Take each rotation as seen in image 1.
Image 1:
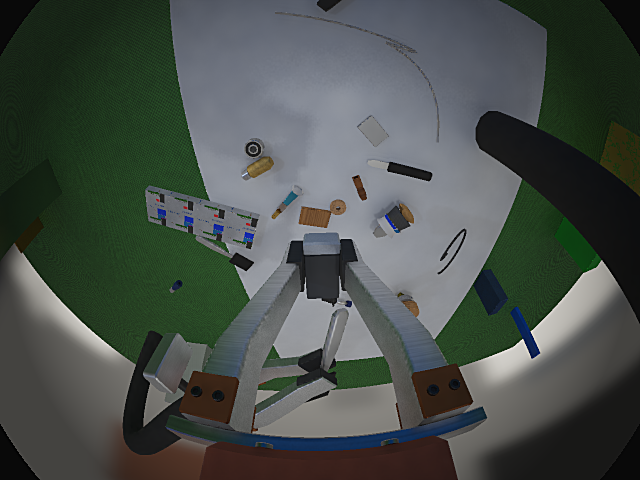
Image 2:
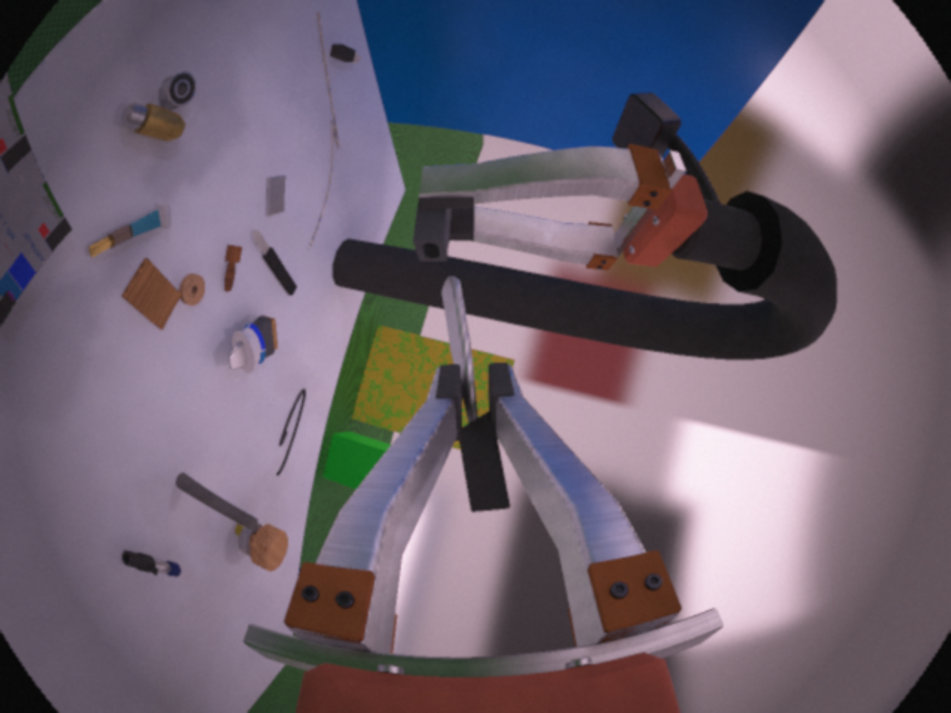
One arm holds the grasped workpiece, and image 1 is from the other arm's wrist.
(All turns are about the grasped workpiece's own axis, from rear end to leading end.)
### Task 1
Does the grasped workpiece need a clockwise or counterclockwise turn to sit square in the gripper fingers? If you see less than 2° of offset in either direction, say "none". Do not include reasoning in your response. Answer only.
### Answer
clockwise
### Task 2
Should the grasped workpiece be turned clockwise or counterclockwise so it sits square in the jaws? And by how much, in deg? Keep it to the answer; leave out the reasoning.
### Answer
clockwise, 28°
